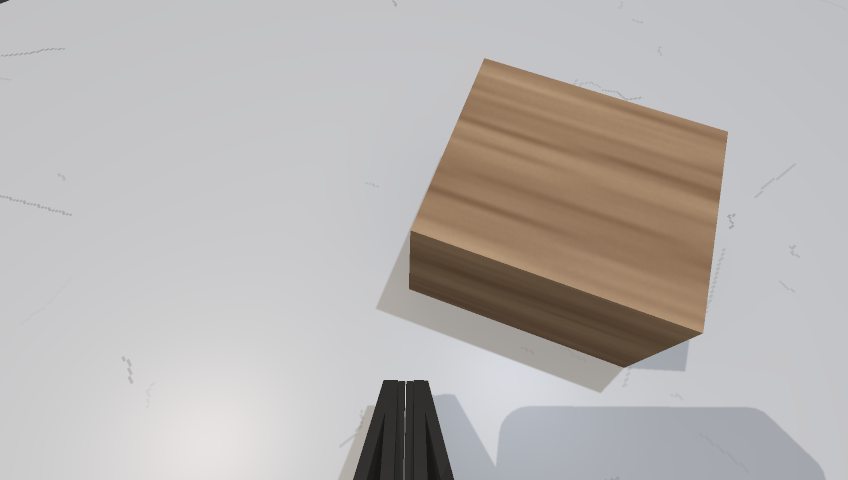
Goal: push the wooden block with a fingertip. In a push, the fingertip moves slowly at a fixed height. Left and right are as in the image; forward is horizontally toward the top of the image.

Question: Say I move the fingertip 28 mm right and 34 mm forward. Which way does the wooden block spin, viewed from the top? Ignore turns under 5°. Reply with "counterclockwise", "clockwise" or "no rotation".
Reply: no rotation
